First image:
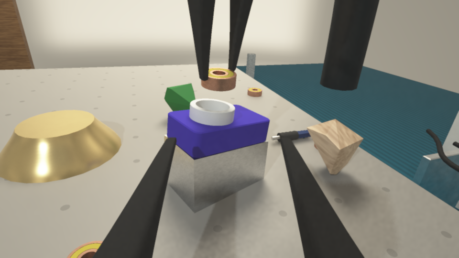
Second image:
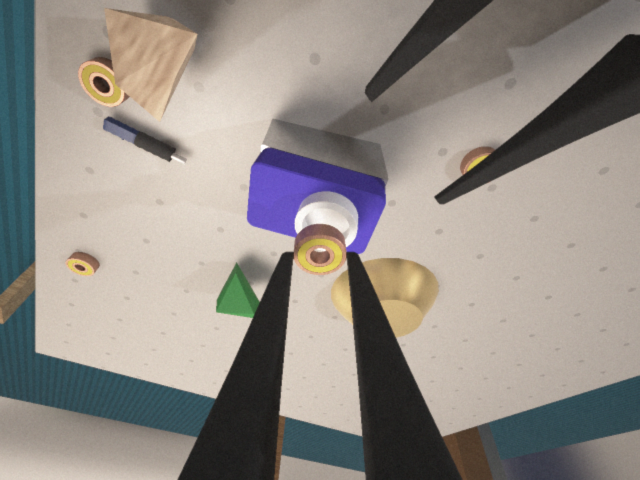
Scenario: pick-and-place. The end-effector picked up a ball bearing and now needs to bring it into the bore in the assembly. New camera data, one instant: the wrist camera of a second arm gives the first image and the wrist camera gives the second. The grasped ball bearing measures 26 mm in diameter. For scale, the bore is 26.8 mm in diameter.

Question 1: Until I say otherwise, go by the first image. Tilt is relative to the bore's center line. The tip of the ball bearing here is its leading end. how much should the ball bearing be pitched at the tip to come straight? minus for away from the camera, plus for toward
+8°

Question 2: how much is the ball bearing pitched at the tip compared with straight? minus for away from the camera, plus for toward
-8°

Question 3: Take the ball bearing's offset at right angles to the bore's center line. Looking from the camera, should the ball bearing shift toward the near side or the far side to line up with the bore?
Far side

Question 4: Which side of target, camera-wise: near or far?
Near.

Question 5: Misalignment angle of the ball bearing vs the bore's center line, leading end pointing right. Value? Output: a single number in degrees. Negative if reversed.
3
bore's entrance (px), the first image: (212, 105)
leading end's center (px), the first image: (218, 84)
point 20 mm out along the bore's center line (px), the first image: (215, 79)
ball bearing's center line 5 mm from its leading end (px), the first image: (218, 78)
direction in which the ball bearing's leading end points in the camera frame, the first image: [-0.08, 0.86, 0.50]
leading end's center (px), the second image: (320, 244)
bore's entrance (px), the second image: (325, 228)
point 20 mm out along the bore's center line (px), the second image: (320, 252)
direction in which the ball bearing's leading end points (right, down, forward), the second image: [0.00, -0.61, 0.79]
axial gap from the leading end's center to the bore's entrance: 17 mm
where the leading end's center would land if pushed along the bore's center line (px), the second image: (324, 224)
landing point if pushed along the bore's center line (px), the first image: (215, 105)

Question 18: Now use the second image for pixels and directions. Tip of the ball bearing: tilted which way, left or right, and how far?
8° to the left

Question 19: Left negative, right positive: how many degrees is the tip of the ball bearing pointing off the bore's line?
-8°

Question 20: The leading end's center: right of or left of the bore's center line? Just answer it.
left

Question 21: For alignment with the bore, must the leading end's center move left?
no
